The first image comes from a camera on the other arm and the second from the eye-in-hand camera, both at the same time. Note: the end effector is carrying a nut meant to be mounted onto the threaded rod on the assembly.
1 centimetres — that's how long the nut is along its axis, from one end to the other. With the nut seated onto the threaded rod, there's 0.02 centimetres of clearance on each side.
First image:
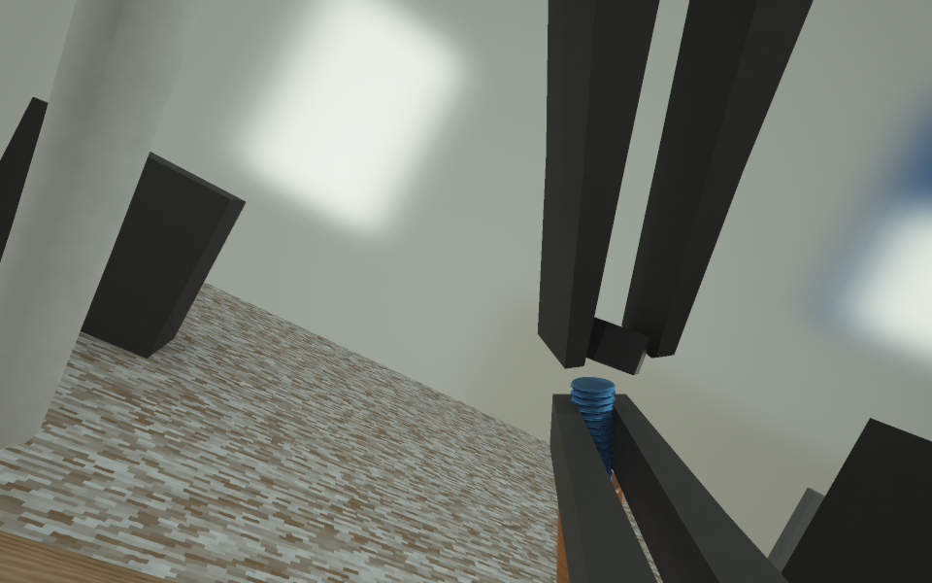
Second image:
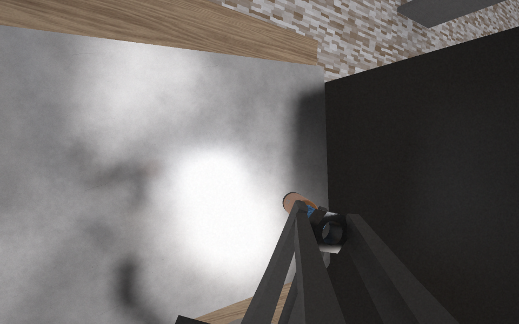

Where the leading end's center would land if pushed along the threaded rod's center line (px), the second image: (317, 225)
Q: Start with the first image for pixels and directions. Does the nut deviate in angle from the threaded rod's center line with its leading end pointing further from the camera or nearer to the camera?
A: Nearer
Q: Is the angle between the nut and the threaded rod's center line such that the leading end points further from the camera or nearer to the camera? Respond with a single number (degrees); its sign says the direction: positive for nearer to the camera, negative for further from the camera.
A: 11.7
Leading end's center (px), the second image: (320, 228)
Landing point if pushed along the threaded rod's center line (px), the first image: (599, 384)
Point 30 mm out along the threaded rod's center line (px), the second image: (331, 236)
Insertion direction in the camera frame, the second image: [-0.03, 0.00, 1.00]
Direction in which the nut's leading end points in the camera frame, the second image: [-0.40, 0.00, 0.92]
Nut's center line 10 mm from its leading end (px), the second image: (332, 232)
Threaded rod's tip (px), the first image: (593, 382)
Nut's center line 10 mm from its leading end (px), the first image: (613, 325)
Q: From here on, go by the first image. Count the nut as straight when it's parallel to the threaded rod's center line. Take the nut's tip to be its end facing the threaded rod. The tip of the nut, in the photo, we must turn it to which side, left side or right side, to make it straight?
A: right
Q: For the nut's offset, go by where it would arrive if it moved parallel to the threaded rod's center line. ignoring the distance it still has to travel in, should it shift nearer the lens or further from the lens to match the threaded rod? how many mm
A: further from the lens, 1.2 mm
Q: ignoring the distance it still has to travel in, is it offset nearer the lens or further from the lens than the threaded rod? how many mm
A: nearer the lens, 1.2 mm
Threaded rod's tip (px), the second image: (315, 222)
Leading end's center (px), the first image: (600, 360)
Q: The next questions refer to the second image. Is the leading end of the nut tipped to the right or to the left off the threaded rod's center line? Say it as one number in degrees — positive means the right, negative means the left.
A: -21.8
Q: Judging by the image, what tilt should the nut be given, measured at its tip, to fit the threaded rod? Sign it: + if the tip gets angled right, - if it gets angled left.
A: 21.8°
